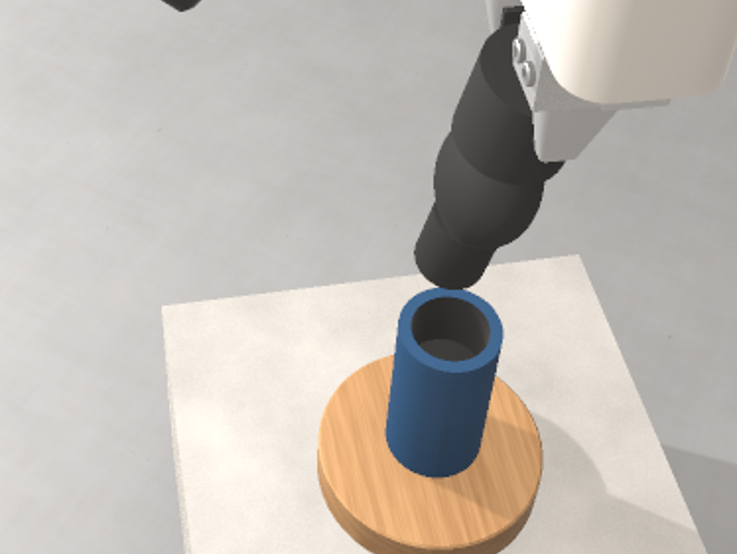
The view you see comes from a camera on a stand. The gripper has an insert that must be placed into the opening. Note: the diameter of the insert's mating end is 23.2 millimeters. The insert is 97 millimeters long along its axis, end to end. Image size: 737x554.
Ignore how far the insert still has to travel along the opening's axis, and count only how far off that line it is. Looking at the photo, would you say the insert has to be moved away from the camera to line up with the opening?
No
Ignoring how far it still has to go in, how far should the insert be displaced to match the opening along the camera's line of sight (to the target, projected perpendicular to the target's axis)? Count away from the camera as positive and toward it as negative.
-3.7 mm
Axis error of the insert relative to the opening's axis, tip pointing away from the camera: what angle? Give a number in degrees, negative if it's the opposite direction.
6
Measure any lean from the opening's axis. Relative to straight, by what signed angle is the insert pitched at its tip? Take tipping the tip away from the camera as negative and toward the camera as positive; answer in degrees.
-6°
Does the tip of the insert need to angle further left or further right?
Further right
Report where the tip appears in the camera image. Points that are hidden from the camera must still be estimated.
x=448, y=259
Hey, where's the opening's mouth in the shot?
x=450, y=328
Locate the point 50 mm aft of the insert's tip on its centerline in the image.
x=492, y=171
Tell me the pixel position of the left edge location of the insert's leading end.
x=415, y=250
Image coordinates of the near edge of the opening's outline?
x=445, y=360
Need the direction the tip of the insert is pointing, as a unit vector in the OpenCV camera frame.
[-0.15, 0.62, 0.77]
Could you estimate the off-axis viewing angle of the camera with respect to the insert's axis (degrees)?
35°
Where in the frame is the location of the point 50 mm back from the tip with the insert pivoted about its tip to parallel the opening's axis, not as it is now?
x=465, y=150
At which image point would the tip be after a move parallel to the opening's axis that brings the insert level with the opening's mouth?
x=439, y=317
